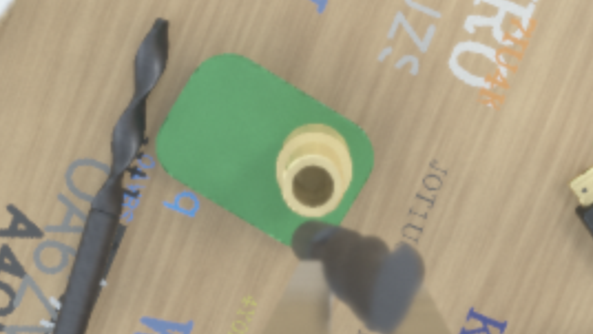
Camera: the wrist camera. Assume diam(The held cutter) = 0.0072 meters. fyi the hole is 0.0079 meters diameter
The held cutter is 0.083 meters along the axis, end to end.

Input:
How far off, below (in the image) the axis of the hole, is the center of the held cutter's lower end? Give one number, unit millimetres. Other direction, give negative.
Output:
5
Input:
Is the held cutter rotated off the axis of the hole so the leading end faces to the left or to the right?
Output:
left
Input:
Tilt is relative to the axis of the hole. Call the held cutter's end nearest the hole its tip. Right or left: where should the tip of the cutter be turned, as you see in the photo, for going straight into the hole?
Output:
right
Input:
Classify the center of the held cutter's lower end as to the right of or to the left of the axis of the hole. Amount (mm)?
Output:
0 mm
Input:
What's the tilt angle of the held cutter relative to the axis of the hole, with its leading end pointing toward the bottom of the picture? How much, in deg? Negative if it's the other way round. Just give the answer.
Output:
10
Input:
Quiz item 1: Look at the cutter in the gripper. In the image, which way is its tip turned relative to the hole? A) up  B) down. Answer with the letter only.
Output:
B
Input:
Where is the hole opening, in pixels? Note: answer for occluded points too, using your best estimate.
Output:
x=313, y=186
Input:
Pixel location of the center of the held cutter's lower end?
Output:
x=313, y=242
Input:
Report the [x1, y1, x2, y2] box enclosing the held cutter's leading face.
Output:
[295, 224, 331, 260]
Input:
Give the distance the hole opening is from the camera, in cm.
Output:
18.3 cm
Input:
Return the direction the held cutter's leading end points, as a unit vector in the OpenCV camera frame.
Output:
[-0.12, 0.10, 0.99]
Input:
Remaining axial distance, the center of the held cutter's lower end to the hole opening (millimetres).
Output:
Can't tell exactly when looking along the axis: roughly 6 to 25 mm. A side view would help.
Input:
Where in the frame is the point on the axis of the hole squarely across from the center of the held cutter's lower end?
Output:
x=311, y=208
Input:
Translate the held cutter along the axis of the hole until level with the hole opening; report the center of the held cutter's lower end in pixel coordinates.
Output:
x=314, y=215
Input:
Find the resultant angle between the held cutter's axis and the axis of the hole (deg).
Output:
11
